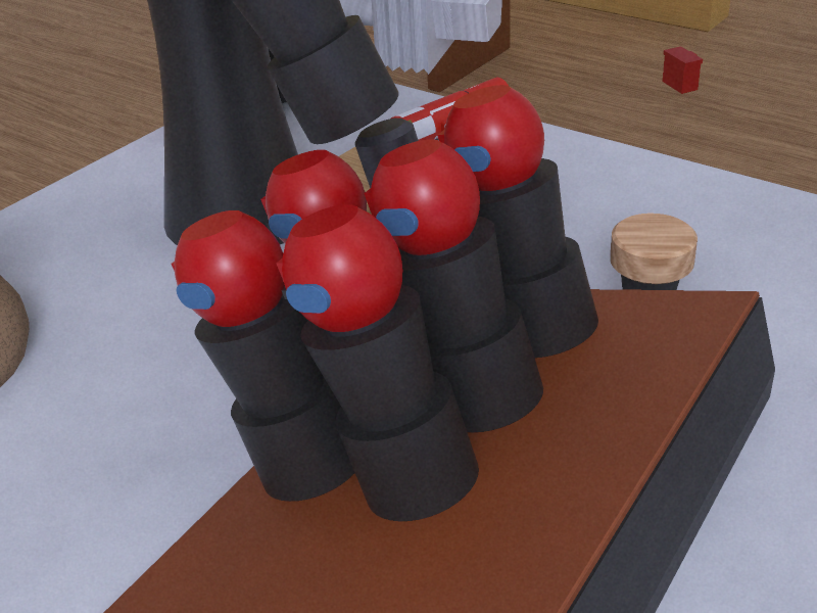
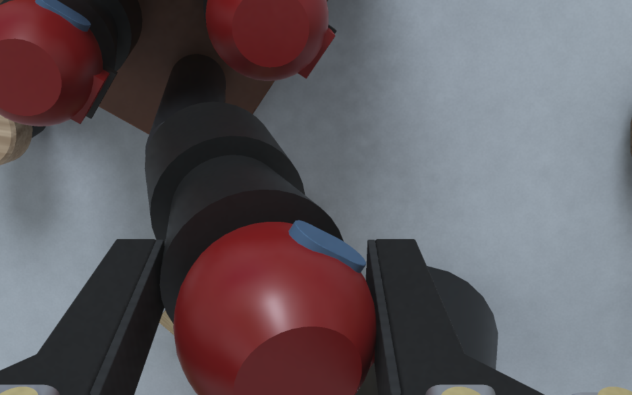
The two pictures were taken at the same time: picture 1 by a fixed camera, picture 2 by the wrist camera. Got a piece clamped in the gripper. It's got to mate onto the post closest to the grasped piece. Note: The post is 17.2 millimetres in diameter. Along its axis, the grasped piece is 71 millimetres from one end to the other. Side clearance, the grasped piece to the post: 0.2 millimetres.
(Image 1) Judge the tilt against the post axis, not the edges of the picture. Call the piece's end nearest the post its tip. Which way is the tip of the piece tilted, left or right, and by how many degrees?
Right, 10 degrees
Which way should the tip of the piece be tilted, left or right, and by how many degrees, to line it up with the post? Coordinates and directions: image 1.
Left, 10 degrees
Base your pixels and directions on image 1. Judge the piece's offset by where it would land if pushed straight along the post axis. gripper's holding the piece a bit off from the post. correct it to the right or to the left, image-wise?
to the right
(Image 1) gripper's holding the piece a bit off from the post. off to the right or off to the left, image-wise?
to the left
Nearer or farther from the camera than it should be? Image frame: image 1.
farther
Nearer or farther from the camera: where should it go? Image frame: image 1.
nearer
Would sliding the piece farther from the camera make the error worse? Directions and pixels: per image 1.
Yes
